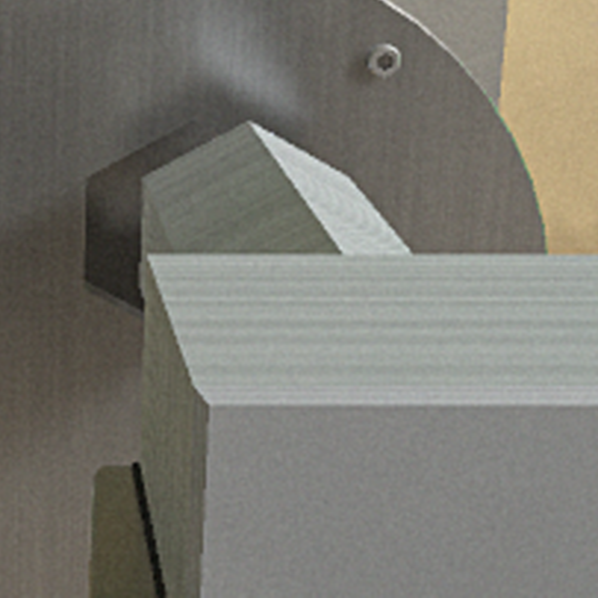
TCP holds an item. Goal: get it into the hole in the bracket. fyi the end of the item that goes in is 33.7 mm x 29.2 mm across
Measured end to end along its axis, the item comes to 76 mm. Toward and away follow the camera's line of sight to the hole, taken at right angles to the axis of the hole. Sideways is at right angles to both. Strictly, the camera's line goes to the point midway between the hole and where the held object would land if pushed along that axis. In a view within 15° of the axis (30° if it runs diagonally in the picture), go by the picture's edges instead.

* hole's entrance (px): (188, 233)
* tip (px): (243, 232)
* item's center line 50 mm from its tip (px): (365, 454)
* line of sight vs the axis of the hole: 28 degrees
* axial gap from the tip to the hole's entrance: 10.5 mm
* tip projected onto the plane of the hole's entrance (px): (225, 201)

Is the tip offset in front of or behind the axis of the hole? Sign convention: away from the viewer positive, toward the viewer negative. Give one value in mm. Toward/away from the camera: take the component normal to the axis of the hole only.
-2.2
